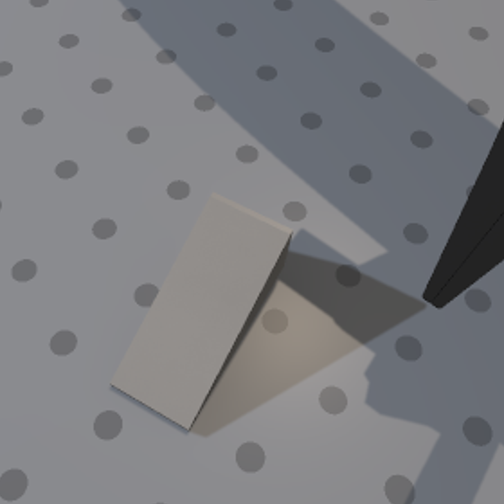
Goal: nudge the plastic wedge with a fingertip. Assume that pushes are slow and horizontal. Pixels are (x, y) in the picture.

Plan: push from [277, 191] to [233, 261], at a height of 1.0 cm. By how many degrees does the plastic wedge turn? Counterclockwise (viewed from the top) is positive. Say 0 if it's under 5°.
0

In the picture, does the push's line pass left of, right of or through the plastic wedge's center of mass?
Through it

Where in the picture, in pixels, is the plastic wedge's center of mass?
[215, 291]

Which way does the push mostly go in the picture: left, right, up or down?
down
